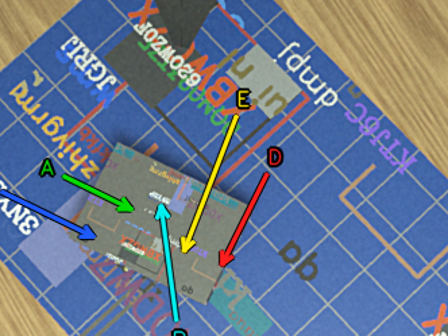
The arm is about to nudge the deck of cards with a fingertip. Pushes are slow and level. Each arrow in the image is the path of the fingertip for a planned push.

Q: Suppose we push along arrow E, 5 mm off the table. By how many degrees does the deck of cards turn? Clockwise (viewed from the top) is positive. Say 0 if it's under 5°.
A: 31
